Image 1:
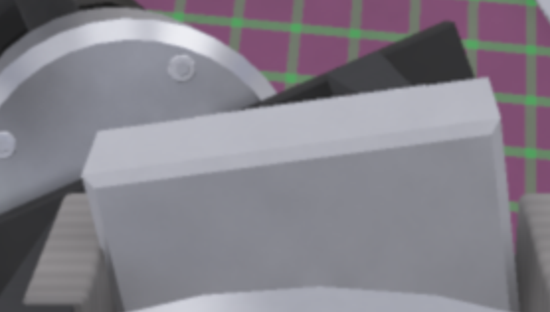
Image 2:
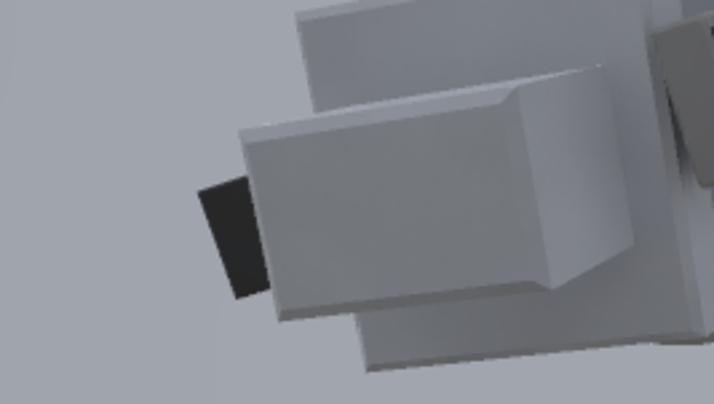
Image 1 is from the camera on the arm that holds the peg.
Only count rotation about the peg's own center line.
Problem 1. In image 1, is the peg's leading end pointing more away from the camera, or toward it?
Away

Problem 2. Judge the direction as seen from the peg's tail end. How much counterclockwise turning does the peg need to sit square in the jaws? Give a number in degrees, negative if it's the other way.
-9
